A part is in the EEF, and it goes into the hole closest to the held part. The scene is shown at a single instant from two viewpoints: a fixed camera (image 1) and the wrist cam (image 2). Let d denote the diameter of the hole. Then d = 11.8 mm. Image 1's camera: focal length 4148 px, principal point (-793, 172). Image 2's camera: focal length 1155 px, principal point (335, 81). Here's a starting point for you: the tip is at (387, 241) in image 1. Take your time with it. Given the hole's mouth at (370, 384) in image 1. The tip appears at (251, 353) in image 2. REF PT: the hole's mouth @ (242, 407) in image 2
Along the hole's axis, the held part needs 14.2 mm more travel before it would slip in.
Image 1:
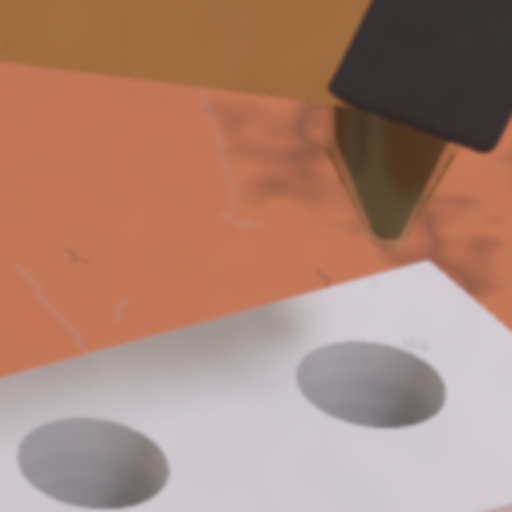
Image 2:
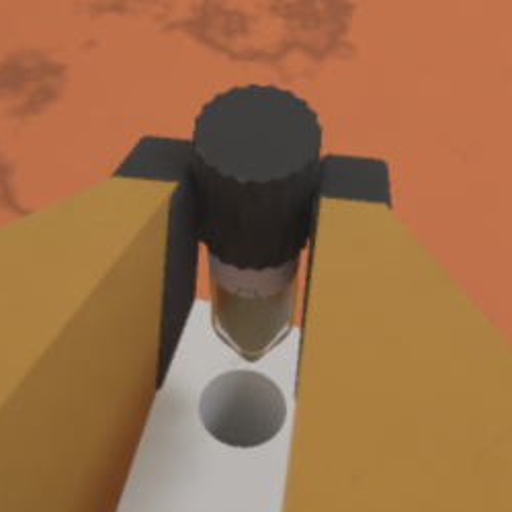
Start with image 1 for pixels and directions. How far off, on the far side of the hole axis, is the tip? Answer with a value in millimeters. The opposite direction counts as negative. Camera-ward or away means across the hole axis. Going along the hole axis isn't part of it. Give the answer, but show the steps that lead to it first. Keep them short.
Image 1: tip at (387, 241), hole at (370, 384)
Image 2: tip at (251, 353), hole at (242, 407)
Let g be the gap along the axis, d the offset away from image 1's camera, and s the offset to the right in image 1
s ≈ -0.7 mm
In image 1 it looks 11.2 mm out along the axis: 0.82 g + 0.58 d = 11.2
In image 2 it looks -0.1 mm across the axis (right is positive): -0.66 d + 0.75 s = -0.1
Solving: g = 14.1 mm, d = -0.6 mm
Final answer: -0.6
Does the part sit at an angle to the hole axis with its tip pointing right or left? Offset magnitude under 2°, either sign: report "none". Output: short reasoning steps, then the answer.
Tip at (387, 241)
10 mm back along its center line: (391, 132)
If it were straight, that would be at (405, 133)
The difference has a component of 14.1 px left
At about 13.53 px/mm, that's 14.1 / 13.53 = 1.0 mm
Its top leans asin(1.0 / 10) = 6° that way, so its tip points right
Final answer: Right
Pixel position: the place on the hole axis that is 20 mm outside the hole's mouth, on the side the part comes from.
(407, 176)
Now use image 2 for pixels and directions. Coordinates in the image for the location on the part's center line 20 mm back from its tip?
(254, 261)
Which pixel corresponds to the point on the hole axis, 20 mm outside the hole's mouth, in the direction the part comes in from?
(258, 320)
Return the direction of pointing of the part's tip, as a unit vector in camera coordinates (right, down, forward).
[-0.07, 0.68, 0.73]
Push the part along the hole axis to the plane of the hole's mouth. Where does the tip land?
(241, 413)
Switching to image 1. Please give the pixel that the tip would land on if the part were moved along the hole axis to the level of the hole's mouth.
(361, 387)
